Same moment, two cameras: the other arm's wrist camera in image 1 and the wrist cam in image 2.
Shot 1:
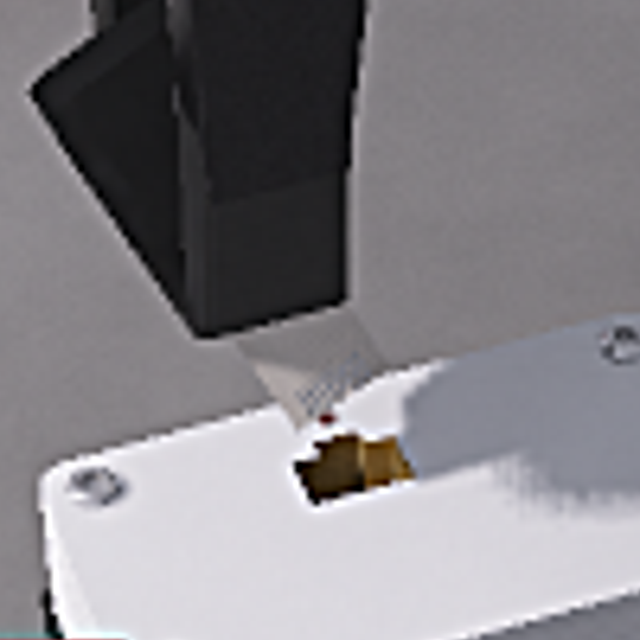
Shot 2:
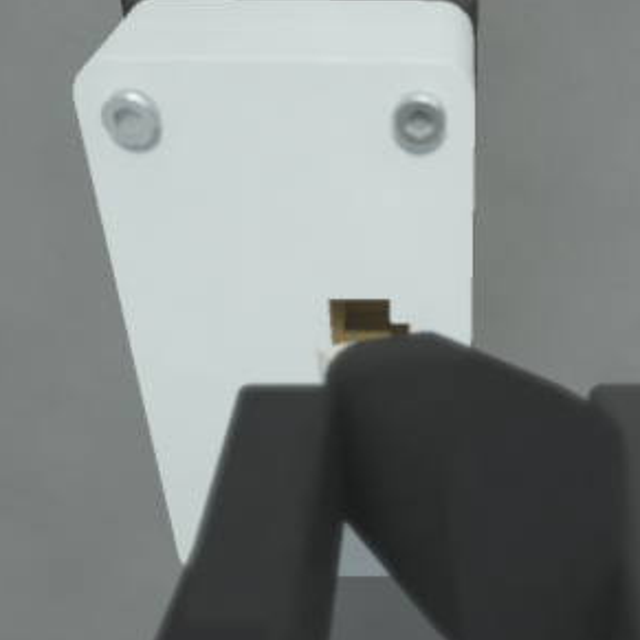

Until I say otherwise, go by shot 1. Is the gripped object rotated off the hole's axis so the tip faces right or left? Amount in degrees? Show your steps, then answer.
Tip at (336, 390)
30 mm back along its center line: (185, 166)
If it were straight, that would be at (340, 162)
The difference has a component of 157.7 px left
At about 10.25 px/mm, that's 157.7 / 10.25 = 15.4 mm
Its back end leans asin(15.4 / 30) = 31° that way, so its tip points right
Answer: 31 degrees right
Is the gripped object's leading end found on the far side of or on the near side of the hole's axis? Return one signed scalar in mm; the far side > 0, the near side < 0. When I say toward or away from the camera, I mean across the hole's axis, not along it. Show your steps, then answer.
Shot 1: tip at (336, 390), hole at (353, 470)
Shot 2: tip at (352, 396), hole at (361, 342)
Let g be the gap along the axis, d the offset away from shot 1's camera, and s the offset to the right in shot 1
s ≈ -1.9 mm
In shot 1 it looks 8.4 mm out along the axis: 0.7 g + 0.71 d = 8.4
In shot 2 it looks -0.2 mm across the axis (right is positive): 0.98 d - 0.21 s = -0.2
Solving: g = 12.6 mm, d = -0.6 mm
Answer: -0.6
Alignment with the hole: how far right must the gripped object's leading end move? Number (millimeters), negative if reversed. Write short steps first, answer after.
Tip at (336, 390), hole at (353, 470)
Gap along the axis ≈ 12.6 mm
Pushed straight in, it lands at (335, 474)
Its miss has a component of 17.9 px left
Scale that way ≈ 9.22 px/mm
Offset = 17.9 / 9.22 = 1.9 mm
Answer: 1.9
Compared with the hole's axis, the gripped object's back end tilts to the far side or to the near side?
Far side
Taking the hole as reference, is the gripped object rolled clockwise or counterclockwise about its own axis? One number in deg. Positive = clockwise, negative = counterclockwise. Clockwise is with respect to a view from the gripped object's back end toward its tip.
-1
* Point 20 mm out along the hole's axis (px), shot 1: (356, 334)
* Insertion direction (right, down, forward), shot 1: [0.11, 0.61, 0.78]
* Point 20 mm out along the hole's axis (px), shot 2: (345, 458)
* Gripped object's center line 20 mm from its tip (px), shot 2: (416, 445)
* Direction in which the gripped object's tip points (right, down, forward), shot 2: [-0.39, -0.17, 0.91]
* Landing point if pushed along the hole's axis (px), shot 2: (362, 327)
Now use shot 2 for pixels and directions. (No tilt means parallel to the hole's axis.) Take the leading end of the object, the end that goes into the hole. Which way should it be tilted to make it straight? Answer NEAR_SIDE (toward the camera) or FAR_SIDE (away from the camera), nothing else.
NEAR_SIDE
